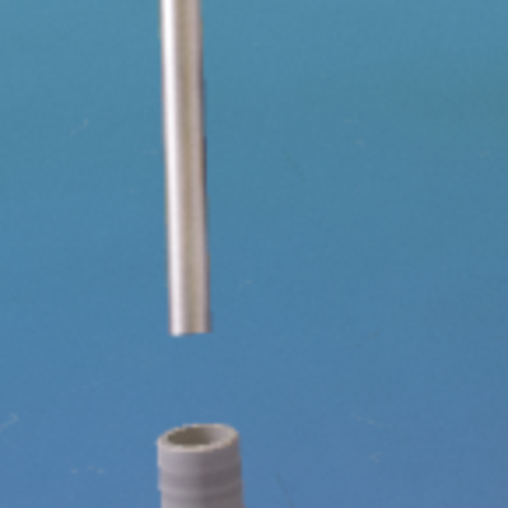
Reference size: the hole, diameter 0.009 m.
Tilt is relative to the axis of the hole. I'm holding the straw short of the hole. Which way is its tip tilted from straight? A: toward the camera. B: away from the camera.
A

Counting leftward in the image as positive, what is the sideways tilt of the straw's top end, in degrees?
-2.5°
